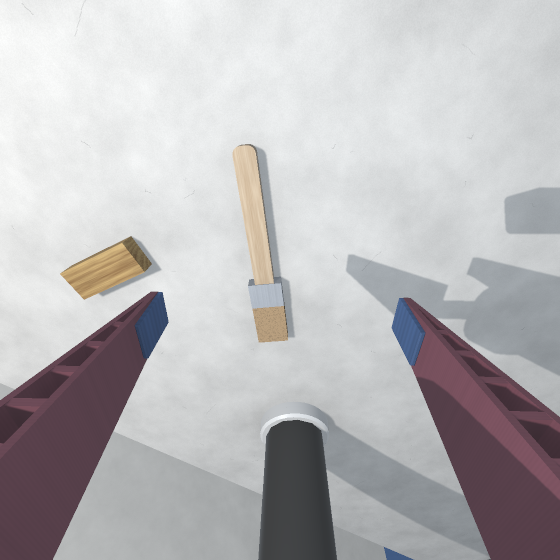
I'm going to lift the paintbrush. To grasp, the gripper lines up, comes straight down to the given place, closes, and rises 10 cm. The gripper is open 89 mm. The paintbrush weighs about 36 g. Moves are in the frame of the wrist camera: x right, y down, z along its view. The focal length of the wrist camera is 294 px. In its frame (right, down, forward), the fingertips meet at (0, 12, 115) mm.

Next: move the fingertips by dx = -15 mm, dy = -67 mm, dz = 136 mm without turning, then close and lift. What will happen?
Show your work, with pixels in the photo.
Open fingertips: (210, 213) and (314, 215)
Their height above the table: 7 mm
Way in: clear.
The fingers overlap it by 5 mm from their tips.
Width at the pads: 18 mm
Once gripped, the pads press on it head-on.
Weight: about 36 g
Center of mass: (263, 270), 54 mm horizontally from the middle of where it's gripped
The pads can hold that.
Answer: It's held firmly, and lifts cleanly.

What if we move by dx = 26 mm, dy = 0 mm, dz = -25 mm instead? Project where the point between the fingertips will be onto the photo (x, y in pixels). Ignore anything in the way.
(366, 318)

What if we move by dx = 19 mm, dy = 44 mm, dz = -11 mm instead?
(334, 437)

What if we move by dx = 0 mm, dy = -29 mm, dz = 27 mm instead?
(280, 243)

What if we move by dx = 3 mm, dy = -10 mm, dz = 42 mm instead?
(286, 283)
